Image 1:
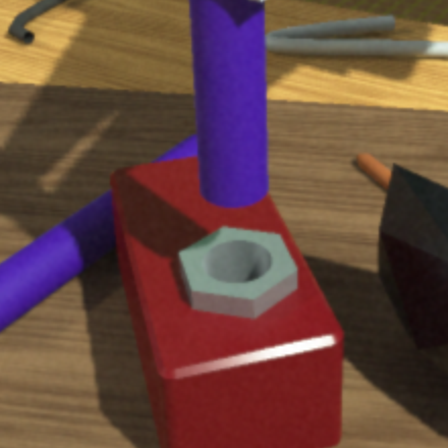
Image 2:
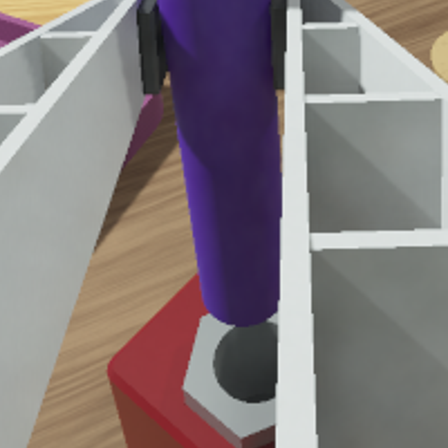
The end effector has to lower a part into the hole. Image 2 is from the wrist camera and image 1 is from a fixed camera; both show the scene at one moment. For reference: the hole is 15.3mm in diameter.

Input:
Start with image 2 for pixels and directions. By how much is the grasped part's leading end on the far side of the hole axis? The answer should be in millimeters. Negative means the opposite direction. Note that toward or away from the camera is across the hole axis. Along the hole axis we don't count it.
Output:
1.2
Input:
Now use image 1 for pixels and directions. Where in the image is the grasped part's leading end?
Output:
[234, 188]
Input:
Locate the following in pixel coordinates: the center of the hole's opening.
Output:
[237, 261]
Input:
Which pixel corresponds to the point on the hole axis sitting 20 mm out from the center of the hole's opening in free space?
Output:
[234, 183]
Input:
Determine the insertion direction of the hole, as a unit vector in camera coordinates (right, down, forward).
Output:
[0.02, 0.92, 0.40]
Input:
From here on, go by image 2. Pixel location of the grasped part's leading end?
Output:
[244, 286]
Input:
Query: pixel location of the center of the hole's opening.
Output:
[256, 359]
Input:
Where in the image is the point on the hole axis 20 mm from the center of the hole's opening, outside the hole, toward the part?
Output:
[249, 291]
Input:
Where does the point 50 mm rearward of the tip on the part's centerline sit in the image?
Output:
[221, 58]
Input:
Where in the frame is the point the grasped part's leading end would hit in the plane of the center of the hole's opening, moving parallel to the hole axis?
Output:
[251, 353]
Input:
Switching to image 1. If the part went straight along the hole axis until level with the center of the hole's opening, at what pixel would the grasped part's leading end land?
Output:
[237, 265]
